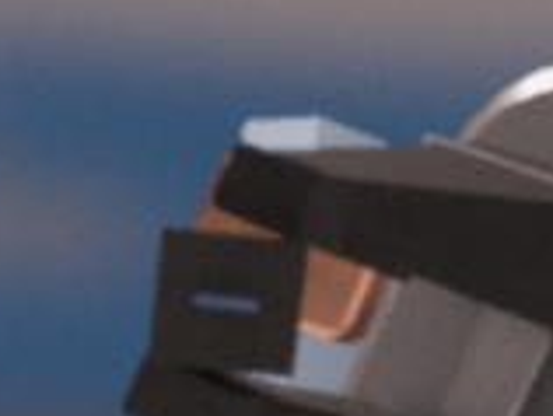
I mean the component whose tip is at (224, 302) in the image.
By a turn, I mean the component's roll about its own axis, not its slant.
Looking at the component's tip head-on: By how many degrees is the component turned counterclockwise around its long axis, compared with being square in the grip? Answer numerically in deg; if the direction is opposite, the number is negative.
+17
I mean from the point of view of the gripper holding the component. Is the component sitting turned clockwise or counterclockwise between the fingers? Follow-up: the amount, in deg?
clockwise, 17°
